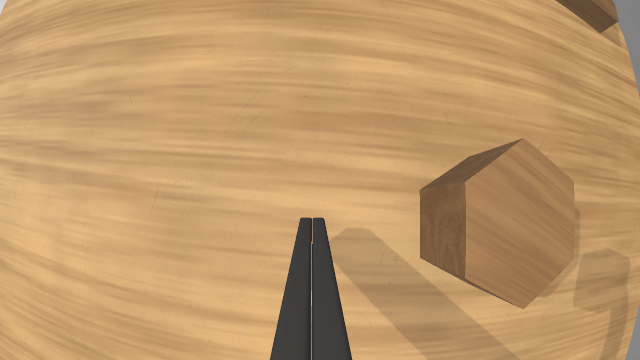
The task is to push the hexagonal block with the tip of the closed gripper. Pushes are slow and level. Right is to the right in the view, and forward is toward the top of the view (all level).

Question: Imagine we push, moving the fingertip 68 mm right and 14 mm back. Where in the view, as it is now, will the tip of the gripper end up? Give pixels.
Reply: [475, 259]

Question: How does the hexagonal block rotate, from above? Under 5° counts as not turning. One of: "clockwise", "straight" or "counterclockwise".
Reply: counterclockwise

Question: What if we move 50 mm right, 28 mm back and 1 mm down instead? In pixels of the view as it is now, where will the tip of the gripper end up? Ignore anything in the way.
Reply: [435, 294]

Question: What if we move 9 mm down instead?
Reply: [312, 228]

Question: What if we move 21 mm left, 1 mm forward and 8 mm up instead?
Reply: [251, 227]

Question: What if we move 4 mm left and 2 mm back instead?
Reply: [301, 236]
